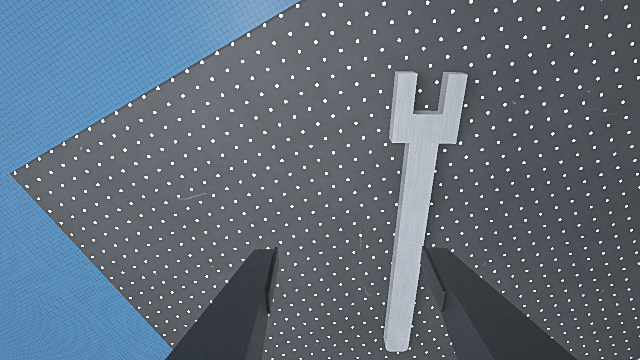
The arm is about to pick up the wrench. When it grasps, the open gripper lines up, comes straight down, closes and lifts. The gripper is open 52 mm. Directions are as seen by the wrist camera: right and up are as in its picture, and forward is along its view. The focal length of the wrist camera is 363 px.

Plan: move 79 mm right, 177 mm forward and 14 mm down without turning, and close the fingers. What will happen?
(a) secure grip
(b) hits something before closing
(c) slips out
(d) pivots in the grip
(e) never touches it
a

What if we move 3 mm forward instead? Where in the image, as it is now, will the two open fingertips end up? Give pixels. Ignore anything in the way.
[279, 254] and [418, 252]

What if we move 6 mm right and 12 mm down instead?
[295, 287] and [437, 286]

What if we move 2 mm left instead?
[272, 255] and [414, 254]

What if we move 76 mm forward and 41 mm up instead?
[293, 157] and [384, 156]

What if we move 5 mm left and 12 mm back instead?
[258, 263] and [415, 262]

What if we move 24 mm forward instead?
[285, 244] and [405, 243]

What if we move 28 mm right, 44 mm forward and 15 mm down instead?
[345, 267] and [452, 266]

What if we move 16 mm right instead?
[322, 255] and [465, 254]
